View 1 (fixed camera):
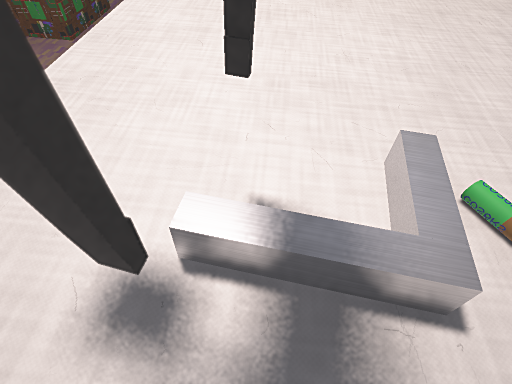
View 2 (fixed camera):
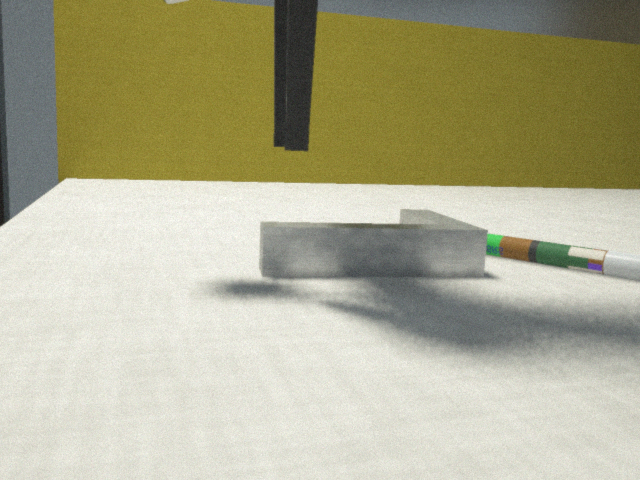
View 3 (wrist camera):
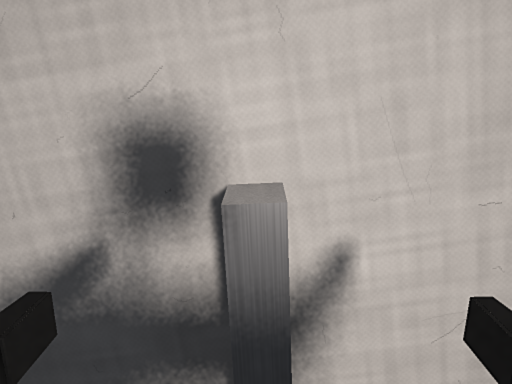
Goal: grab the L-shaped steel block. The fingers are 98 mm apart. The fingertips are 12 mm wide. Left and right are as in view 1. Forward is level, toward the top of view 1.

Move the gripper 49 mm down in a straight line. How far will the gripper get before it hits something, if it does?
All the way
